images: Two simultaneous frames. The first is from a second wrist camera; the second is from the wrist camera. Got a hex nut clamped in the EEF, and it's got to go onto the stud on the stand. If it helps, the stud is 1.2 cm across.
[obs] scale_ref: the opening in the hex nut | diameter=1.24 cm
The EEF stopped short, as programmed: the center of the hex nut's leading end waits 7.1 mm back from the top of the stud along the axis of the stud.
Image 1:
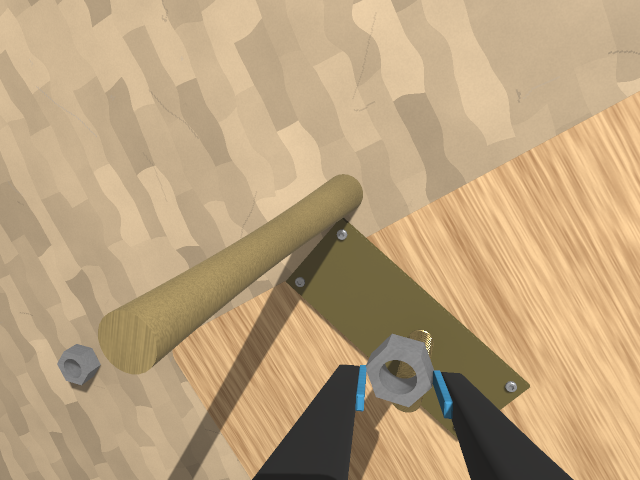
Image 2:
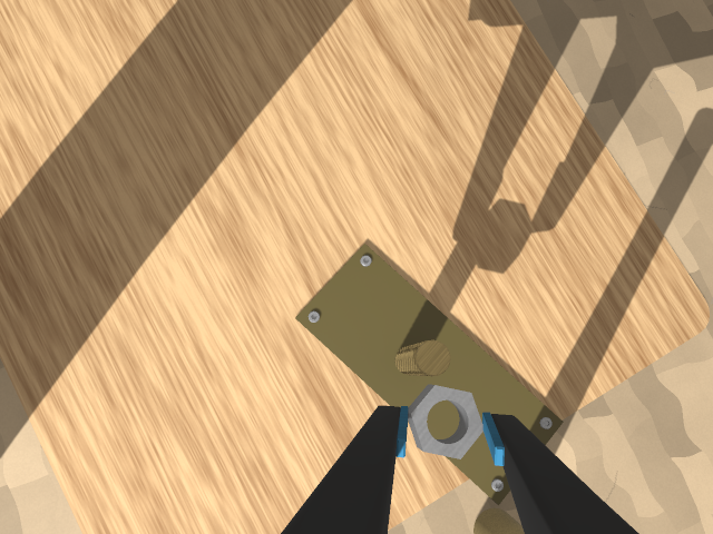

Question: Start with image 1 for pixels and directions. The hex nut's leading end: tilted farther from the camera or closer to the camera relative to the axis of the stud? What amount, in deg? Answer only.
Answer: 0°
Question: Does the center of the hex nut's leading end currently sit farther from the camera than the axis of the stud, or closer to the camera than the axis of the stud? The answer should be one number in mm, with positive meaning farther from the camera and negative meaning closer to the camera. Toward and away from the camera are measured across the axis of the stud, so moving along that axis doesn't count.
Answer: -18.3
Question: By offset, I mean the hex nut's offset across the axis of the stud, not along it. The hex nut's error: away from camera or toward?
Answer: Toward the camera.
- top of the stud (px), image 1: [405, 399]
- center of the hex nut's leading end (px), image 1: [402, 362]
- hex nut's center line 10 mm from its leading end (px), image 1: [397, 377]
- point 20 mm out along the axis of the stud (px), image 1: [397, 432]
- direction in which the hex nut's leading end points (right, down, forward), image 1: [0.30, -0.26, 0.92]
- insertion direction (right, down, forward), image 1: [0.30, -0.26, 0.92]
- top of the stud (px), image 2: [433, 357]
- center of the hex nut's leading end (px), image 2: [439, 418]
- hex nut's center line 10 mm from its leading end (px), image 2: [447, 421]
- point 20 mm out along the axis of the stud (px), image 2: [448, 356]
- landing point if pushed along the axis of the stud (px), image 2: [434, 417]
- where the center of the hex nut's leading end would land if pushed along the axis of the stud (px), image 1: [405, 352]
